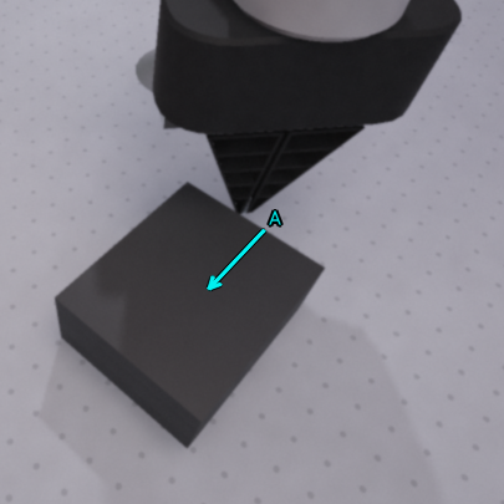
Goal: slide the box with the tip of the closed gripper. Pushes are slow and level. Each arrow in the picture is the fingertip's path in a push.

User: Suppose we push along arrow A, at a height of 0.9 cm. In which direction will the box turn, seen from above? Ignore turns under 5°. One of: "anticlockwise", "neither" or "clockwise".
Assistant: neither
